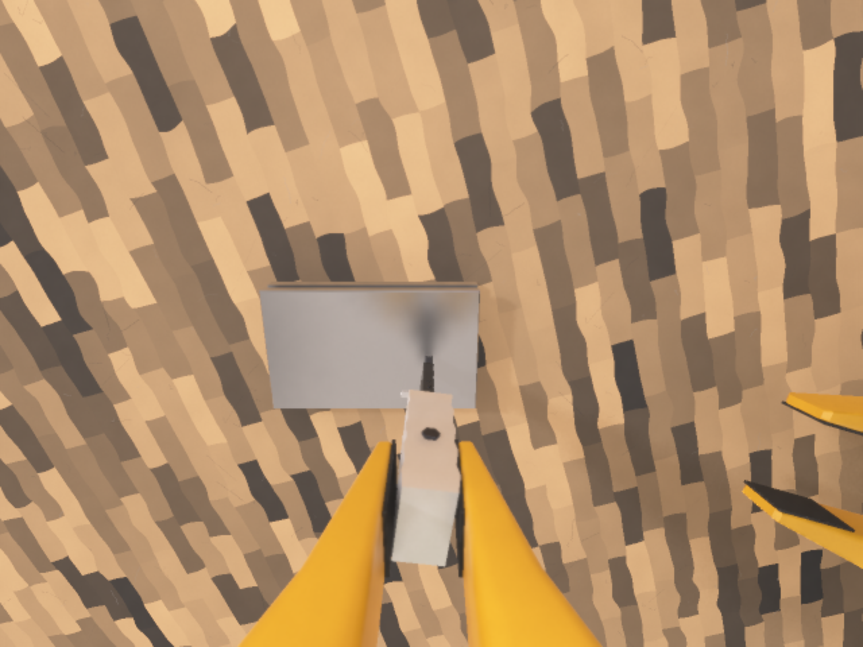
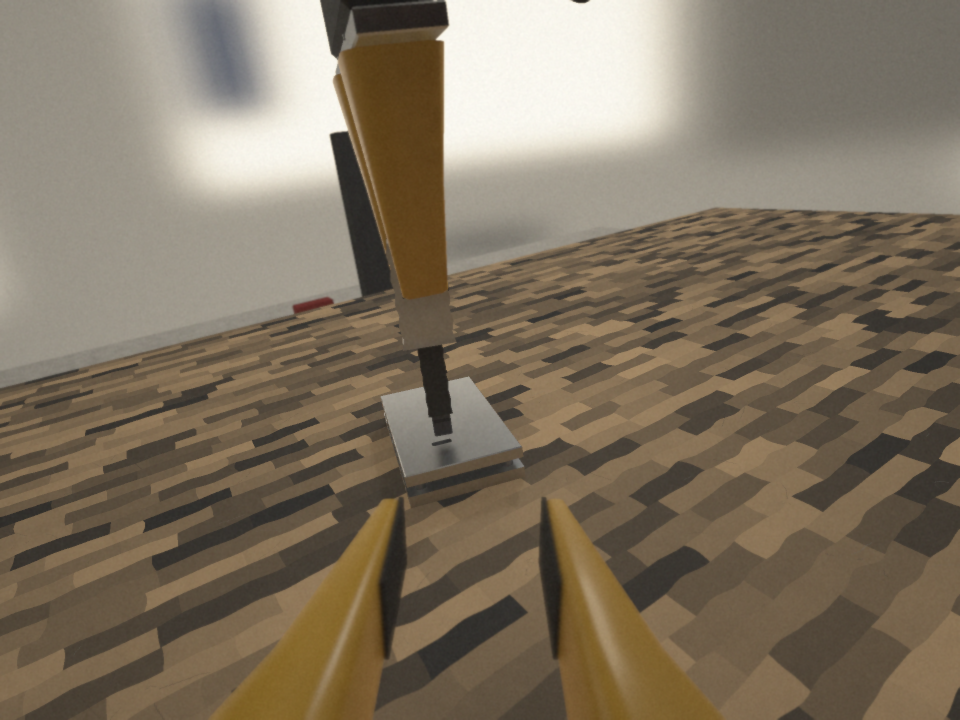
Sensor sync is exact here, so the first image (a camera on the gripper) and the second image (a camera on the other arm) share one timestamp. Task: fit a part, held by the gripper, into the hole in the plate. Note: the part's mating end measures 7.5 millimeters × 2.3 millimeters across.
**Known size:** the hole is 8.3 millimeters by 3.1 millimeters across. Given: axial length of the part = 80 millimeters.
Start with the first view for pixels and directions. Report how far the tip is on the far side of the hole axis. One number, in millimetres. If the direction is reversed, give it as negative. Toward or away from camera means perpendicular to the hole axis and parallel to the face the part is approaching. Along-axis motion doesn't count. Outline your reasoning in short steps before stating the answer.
The first view: tip at (427, 365), hole at (428, 365)
The second view: tip at (443, 433), hole at (441, 442)
Let g be the gap along the axis, d the offset away from the first view's camera, and s the offset to the right in the first view
s ≈ -0.7 mm
In the first view it looks 0.0 mm out along the axis: 0.4 g + 0.92 d = 0.0
In the second view it looks 3.3 mm out along the axis: 0.87 g - 0.06 d - 0.49 s = 3.3
Solving: g = 3.3 mm, d = -1.4 mm
=> -1.4
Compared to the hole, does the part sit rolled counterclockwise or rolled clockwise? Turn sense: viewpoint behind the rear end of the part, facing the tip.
Clockwise
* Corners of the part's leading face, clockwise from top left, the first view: (425, 355), (431, 356), (428, 375), (422, 374)
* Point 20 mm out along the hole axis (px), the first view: (428, 389)
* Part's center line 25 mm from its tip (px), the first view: (426, 397)
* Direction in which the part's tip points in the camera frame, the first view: [0.00, -0.32, 0.95]
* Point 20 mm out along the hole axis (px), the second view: (434, 398)
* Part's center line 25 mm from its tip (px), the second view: (434, 378)
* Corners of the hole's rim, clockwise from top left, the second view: (431, 443), (450, 438), (452, 441), (432, 446)
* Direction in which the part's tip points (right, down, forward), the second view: [0.11, 0.92, 0.37]
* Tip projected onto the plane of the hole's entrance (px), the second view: (444, 440)
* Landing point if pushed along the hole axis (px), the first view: (427, 361)
